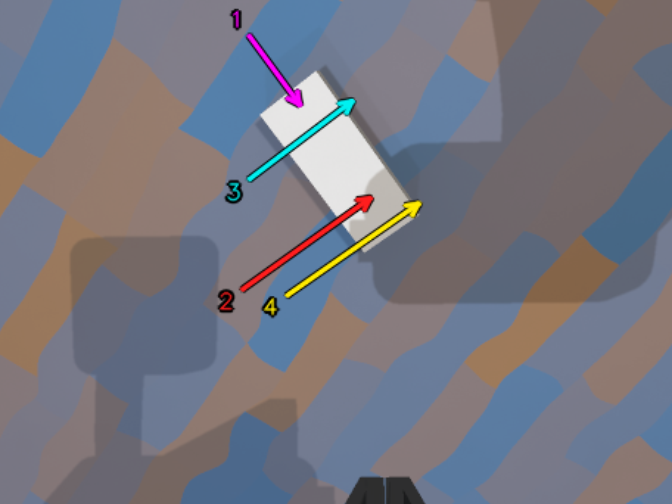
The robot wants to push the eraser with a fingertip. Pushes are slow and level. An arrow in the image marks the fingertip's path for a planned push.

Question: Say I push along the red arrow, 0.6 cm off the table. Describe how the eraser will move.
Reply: It slides, and turns counterclockwise by about 35° (seen from above).
